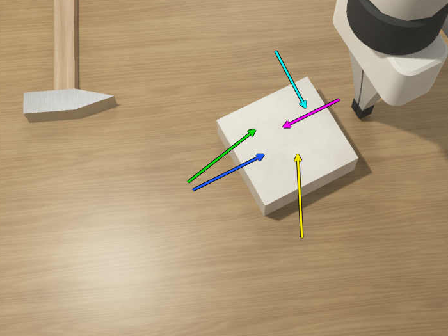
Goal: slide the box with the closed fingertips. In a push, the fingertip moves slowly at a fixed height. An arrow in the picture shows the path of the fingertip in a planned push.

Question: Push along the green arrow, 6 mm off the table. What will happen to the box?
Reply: It slides, and turns clockwise by about 20° (seen from above).
